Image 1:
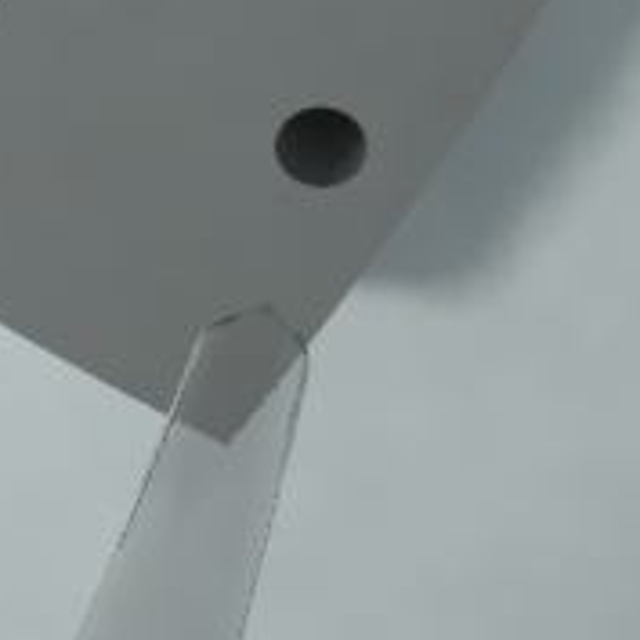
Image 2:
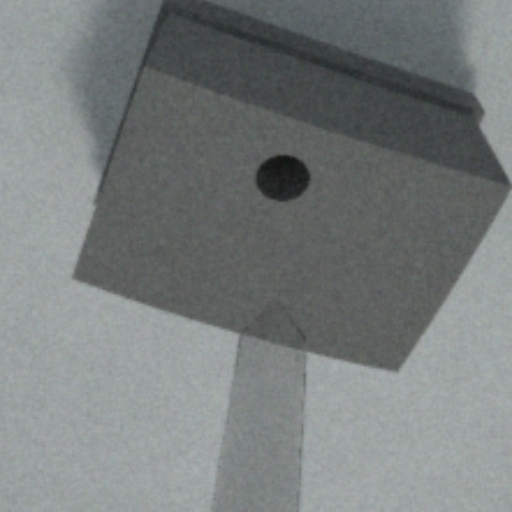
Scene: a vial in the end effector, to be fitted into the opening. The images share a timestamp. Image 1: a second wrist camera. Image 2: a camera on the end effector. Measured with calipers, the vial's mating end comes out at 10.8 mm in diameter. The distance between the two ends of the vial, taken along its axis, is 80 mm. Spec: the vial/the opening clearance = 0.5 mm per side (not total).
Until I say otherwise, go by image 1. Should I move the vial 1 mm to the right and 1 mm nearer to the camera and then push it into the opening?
No. That move goes the wrong way. Swing the vial's rear end 2.9° further from the camera, pivoting on its tip. Move the vial 1 mm to the right and 1 mm further from the camera. Then slide it straight in.
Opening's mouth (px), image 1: (321, 147)
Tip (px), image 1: (266, 312)
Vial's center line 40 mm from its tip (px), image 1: (187, 561)
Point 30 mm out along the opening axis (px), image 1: (289, 264)
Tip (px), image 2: (276, 306)
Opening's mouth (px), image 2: (282, 178)
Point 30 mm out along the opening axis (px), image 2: (283, 261)
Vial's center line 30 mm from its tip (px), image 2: (263, 440)
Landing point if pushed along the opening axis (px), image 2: (277, 181)
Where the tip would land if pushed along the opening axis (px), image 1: (316, 138)
